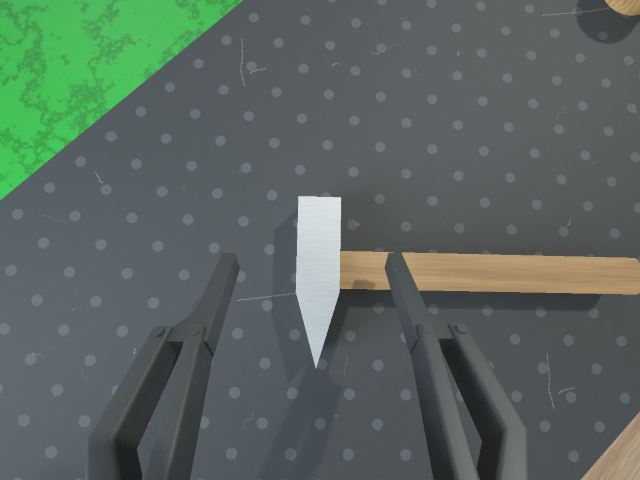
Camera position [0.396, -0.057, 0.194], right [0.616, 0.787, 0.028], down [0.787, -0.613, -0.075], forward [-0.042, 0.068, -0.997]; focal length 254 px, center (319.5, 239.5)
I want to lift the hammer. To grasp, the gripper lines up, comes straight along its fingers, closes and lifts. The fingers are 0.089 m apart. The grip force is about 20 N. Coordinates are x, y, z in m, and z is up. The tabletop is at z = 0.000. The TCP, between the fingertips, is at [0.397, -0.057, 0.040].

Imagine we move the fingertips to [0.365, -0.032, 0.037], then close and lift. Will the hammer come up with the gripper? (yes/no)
no
